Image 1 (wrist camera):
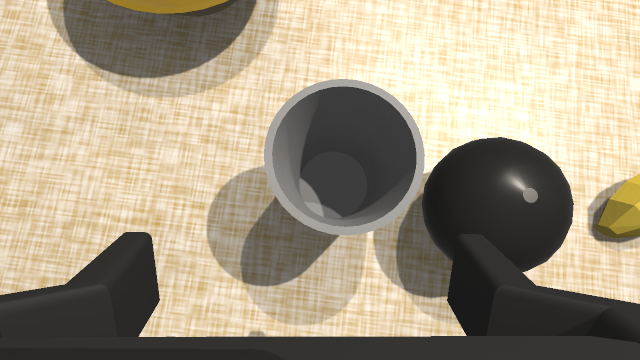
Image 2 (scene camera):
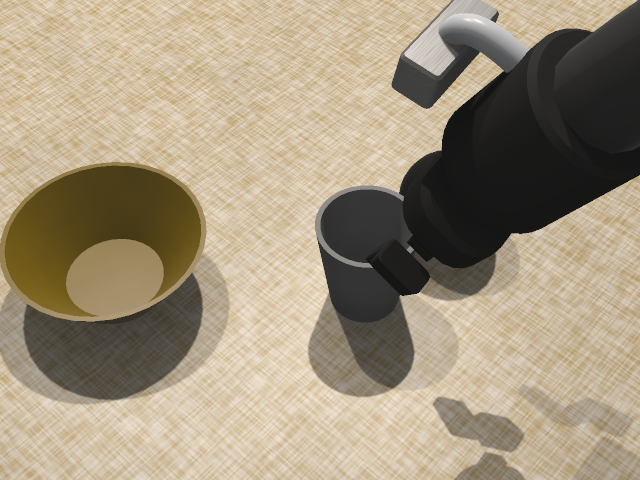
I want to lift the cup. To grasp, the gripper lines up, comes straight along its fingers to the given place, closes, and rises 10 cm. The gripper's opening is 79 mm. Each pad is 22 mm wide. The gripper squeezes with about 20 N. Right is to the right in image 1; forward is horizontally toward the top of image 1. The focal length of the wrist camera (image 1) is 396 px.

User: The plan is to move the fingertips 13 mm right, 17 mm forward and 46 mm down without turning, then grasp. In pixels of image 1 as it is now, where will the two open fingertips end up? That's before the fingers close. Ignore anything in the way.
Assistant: (237, 220) and (439, 222)

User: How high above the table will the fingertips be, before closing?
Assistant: 83 mm

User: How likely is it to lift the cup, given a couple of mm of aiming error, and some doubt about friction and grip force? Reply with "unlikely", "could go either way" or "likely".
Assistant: unlikely
